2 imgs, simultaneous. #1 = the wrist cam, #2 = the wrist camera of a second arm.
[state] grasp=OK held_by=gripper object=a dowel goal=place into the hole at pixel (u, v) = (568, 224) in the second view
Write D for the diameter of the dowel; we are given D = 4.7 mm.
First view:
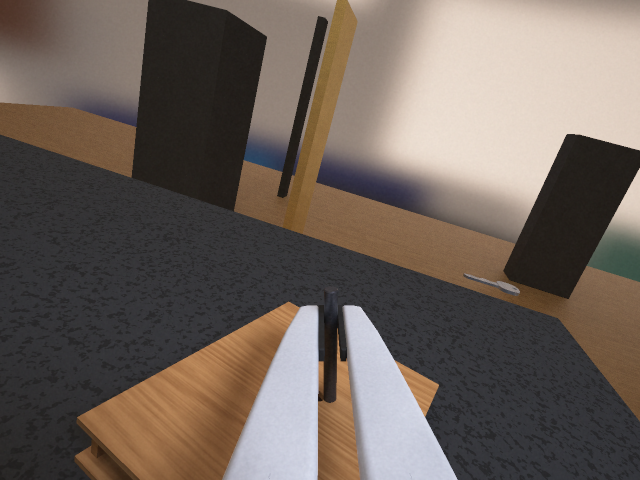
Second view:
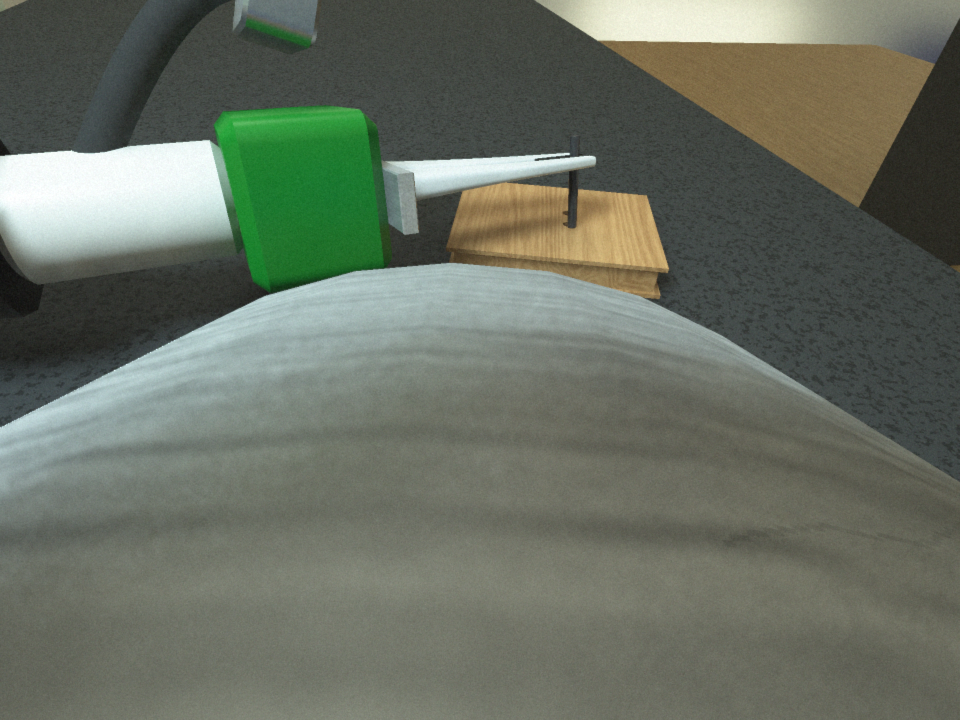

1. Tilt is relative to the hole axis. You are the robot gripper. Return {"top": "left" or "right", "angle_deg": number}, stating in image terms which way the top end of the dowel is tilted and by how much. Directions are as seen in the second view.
{"top": "left", "angle_deg": 8}

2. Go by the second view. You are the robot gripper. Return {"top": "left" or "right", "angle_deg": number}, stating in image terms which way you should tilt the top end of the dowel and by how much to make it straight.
{"top": "right", "angle_deg": 8}

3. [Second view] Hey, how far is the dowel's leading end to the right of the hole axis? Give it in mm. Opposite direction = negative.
2.1

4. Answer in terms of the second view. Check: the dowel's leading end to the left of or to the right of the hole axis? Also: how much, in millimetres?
2.1 mm right

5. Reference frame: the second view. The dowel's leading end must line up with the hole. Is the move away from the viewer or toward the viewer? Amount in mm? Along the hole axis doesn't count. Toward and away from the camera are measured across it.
4.5 mm away

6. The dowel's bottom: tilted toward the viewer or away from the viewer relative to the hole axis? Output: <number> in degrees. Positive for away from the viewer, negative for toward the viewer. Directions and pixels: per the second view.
-13

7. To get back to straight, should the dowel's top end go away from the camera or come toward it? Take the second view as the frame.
Toward

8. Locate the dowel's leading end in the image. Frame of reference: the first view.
(329, 398)

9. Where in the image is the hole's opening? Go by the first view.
(316, 395)

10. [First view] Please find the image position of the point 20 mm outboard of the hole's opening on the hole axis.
(331, 350)

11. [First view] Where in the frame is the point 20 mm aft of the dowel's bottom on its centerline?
(330, 351)

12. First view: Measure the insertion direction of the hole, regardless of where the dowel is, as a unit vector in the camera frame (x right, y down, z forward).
[-0.25, 0.91, 0.32]

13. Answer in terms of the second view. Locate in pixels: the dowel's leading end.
(571, 227)

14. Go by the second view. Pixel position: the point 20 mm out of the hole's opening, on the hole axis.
(574, 187)

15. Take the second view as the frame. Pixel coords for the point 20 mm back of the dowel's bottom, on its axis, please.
(573, 187)

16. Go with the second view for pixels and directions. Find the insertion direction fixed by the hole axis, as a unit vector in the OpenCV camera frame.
[-0.05, 0.75, 0.65]

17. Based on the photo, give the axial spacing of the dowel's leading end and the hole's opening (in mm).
0.7

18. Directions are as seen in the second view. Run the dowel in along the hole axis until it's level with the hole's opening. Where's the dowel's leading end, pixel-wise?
(571, 228)

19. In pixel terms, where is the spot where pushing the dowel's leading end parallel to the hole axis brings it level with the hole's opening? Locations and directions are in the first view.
(329, 400)
